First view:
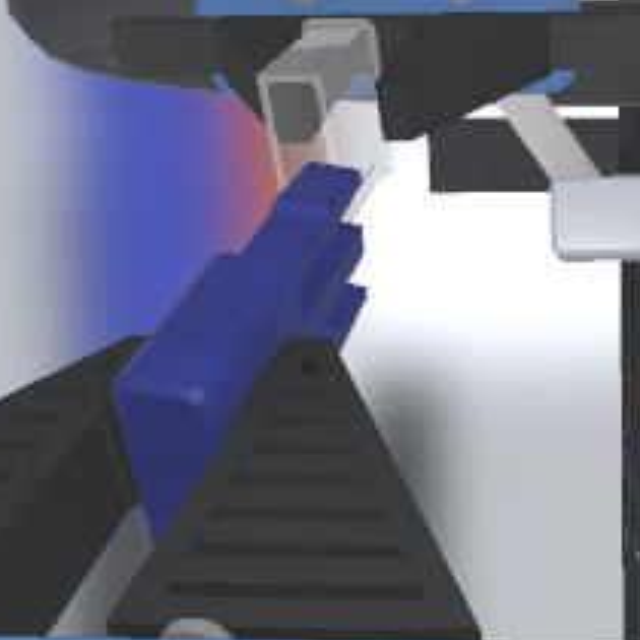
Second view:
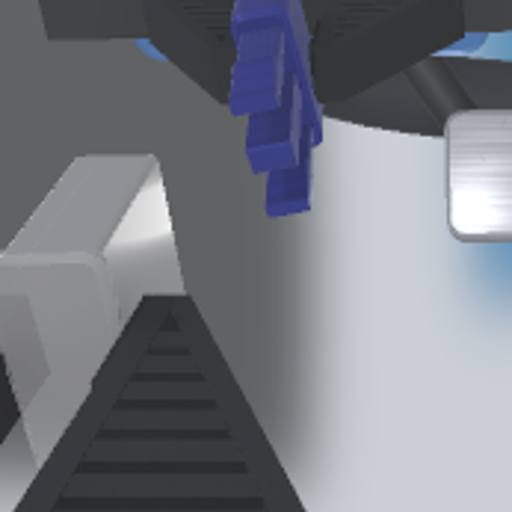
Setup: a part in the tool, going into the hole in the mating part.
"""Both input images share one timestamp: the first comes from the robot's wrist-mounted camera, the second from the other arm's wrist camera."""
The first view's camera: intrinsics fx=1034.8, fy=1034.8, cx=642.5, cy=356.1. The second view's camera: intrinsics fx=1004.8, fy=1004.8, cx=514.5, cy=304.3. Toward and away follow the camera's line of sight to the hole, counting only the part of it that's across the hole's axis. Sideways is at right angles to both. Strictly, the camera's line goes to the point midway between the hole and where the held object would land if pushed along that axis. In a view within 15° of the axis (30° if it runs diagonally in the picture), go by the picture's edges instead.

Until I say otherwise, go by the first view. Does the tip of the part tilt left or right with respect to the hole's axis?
right
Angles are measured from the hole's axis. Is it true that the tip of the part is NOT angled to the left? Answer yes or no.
yes
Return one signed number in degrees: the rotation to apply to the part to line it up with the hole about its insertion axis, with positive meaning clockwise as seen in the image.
-8.4
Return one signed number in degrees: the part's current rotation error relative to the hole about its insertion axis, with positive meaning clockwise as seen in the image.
8.4
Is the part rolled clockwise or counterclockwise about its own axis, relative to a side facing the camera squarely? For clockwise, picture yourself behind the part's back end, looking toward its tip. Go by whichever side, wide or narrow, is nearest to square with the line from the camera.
counterclockwise
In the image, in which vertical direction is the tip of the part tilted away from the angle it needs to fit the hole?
Up
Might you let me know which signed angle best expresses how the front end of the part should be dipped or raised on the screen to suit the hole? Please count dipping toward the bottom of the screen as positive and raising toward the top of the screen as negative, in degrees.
+6.8°
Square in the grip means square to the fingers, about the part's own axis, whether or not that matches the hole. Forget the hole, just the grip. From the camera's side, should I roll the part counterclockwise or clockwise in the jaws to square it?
counterclockwise
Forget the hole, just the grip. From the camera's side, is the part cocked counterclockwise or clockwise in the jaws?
clockwise
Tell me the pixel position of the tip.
[338, 233]
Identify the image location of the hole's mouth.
[303, 156]
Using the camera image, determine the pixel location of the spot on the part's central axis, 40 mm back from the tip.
[218, 424]
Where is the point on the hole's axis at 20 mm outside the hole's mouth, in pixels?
[263, 205]
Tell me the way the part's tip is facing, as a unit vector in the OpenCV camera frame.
[0.10, -0.62, 0.78]
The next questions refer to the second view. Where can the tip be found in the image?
[271, 159]
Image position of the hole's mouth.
[136, 249]
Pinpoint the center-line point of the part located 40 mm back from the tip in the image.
[281, 54]
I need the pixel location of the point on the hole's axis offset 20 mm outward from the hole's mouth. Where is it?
[170, 186]
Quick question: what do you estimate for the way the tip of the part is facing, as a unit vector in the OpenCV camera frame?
[0.14, 0.61, -0.78]
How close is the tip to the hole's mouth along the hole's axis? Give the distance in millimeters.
29.5 mm
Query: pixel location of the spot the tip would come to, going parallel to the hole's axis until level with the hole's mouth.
[240, 245]
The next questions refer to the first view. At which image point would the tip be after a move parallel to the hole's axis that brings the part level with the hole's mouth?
[387, 156]
